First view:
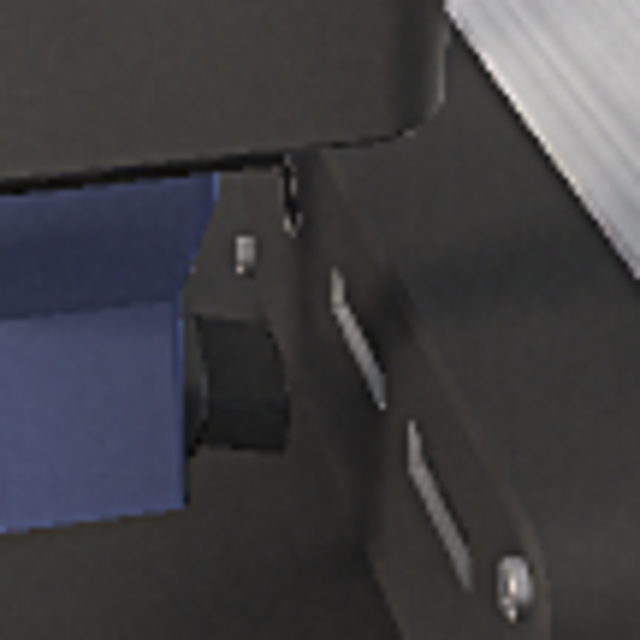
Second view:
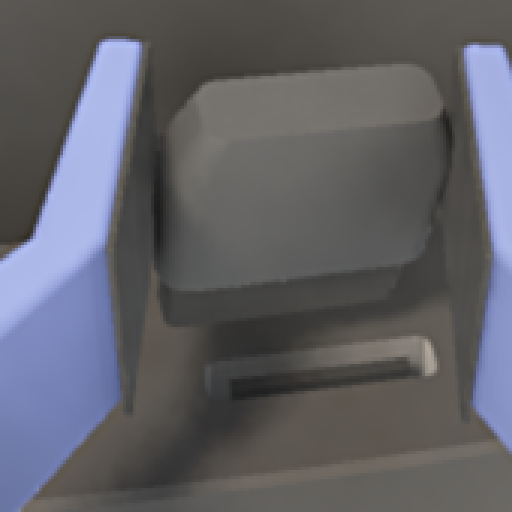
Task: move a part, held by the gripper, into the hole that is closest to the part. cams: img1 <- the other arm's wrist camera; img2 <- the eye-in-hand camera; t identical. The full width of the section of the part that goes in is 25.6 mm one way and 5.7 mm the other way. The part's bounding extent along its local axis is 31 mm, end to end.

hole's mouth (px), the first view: (355, 332)
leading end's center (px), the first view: (276, 387)
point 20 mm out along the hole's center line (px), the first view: (172, 354)
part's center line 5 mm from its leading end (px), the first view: (229, 381)
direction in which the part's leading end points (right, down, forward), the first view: [0.98, 0.09, 0.20]
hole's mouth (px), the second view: (321, 368)
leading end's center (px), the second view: (275, 293)
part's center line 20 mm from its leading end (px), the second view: (303, 175)
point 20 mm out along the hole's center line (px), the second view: (326, 235)
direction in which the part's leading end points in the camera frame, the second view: [-0.10, 0.67, 0.74]
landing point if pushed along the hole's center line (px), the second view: (275, 355)
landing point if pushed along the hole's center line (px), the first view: (365, 376)
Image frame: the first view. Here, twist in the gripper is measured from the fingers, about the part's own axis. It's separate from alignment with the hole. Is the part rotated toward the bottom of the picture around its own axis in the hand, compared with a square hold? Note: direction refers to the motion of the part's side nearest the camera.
no
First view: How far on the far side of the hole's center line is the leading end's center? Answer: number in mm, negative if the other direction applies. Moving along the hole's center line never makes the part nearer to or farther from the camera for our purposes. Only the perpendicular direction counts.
-2.8
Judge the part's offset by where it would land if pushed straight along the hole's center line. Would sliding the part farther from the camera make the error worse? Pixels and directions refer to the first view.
No
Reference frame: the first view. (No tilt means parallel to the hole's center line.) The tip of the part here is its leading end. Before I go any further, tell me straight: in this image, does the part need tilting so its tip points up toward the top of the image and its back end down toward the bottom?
Yes
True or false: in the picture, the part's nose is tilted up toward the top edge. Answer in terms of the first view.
False
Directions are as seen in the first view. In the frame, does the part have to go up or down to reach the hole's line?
It has to go up in the frame.
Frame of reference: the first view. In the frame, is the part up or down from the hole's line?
It's down from the line in the frame.
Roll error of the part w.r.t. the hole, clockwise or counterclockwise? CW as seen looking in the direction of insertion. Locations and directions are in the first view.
counterclockwise
